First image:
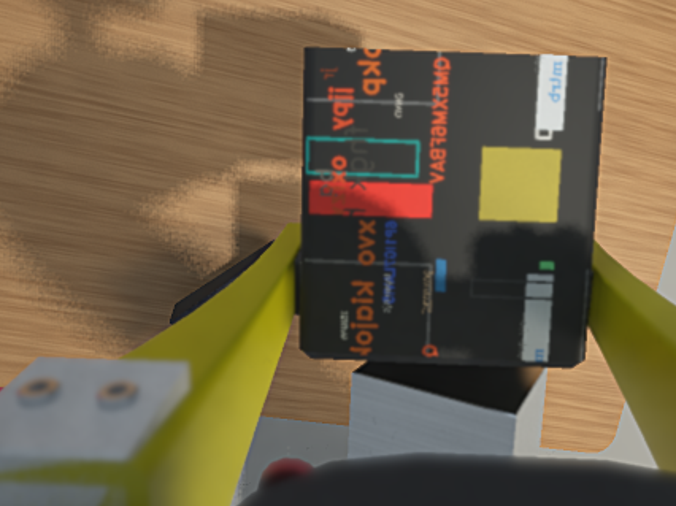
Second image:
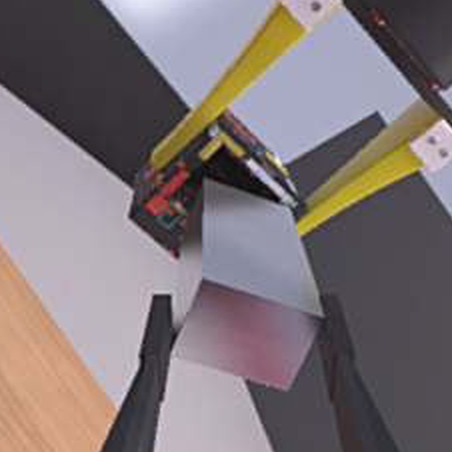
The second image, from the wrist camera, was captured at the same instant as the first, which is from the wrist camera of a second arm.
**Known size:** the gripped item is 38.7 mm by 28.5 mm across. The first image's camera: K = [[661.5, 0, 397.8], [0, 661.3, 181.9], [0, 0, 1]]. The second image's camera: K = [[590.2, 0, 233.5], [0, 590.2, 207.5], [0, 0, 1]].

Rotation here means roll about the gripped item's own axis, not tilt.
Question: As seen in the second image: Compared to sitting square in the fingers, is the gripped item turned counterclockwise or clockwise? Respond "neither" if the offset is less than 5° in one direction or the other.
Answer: clockwise

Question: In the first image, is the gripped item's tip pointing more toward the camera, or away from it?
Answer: toward

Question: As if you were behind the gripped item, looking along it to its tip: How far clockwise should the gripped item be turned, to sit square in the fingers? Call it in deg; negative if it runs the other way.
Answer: -21

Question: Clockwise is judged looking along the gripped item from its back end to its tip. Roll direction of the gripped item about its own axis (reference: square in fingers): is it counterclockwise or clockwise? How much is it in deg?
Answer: clockwise, 21°
